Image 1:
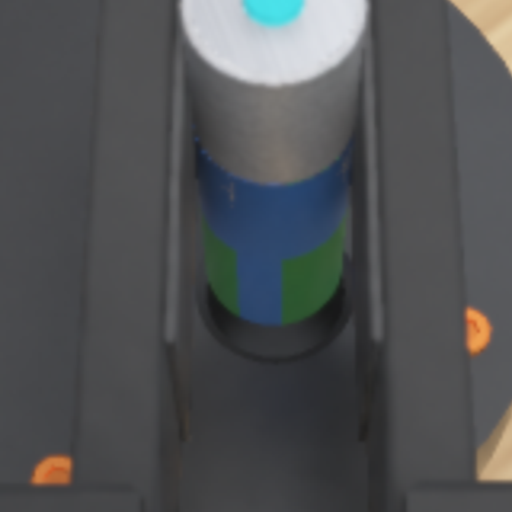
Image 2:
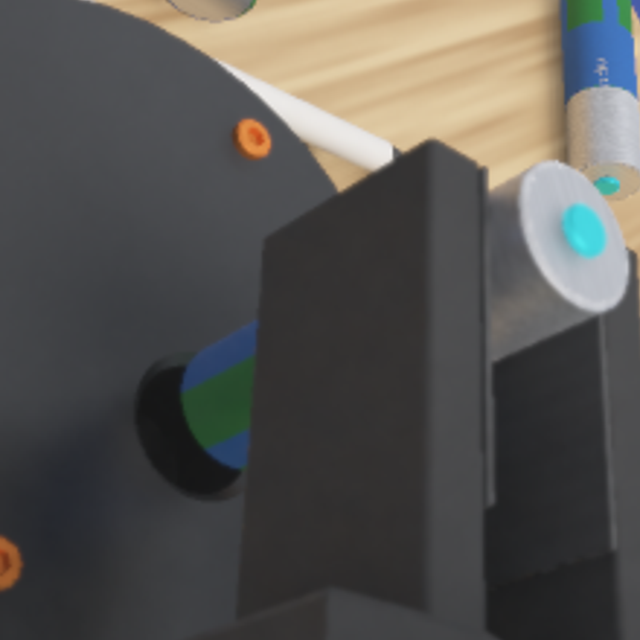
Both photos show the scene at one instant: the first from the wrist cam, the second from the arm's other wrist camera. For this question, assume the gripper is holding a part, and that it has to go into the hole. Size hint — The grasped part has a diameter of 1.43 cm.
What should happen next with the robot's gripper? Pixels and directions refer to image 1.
It's lined up and straight, so push it straight in.
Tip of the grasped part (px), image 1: (273, 262)
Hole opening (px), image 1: (275, 287)
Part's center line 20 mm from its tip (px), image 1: (273, 176)
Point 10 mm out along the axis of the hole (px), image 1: (275, 249)
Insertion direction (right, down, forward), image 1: [-0.02, 0.48, 0.88]
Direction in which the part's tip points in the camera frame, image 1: [-0.02, 0.48, 0.88]
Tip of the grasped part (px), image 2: (234, 407)
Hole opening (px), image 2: (201, 425)
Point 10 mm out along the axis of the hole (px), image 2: (256, 398)
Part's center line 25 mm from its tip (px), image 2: (388, 329)
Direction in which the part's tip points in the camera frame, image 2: [-0.71, 0.35, 0.61]
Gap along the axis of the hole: 6 mm
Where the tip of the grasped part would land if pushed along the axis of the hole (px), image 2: (199, 424)
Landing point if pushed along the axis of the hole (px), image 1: (273, 286)
